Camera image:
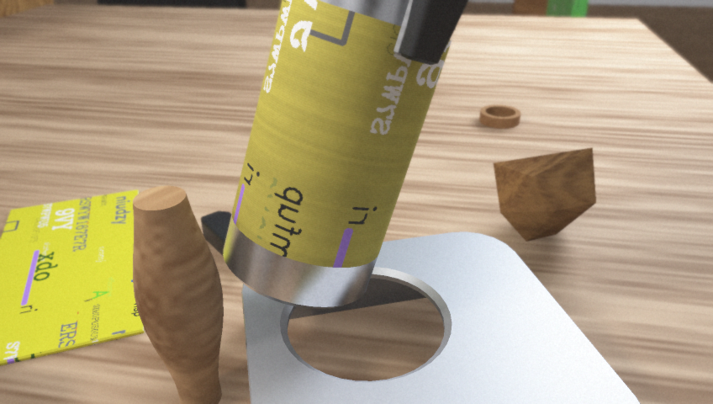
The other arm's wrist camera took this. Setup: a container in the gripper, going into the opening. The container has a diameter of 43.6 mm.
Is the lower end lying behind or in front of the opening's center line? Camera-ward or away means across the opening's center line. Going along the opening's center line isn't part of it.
Behind

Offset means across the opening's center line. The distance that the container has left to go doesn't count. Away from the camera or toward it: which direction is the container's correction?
Toward the camera.

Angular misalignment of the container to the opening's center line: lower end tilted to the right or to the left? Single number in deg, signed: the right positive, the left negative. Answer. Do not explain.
-18

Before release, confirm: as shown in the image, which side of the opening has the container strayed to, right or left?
Left

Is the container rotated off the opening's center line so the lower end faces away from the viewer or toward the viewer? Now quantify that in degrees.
Toward, 8°

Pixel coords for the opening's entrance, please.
(365, 316)

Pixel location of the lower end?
(295, 270)

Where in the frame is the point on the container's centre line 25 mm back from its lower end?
(317, 194)

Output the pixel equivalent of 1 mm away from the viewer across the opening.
2.2

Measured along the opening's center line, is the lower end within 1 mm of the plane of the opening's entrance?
No

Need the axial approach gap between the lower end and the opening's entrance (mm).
13.7 mm

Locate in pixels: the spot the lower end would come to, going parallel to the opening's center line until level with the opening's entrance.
(298, 306)

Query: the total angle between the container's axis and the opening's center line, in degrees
19°
